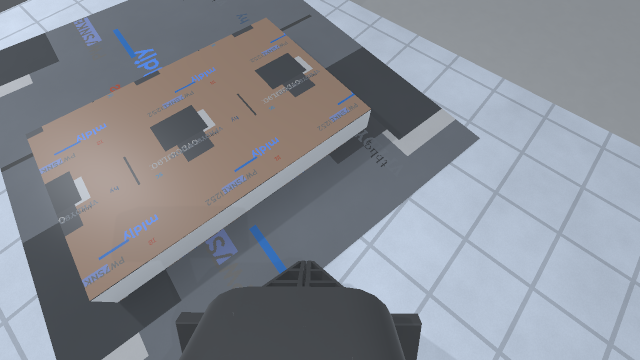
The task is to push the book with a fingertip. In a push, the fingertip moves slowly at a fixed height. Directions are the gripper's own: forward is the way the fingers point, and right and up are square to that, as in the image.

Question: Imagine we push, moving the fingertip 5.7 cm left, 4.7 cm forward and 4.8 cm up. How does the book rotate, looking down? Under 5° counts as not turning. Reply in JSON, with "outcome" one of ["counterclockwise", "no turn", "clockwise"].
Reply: {"outcome": "no turn"}
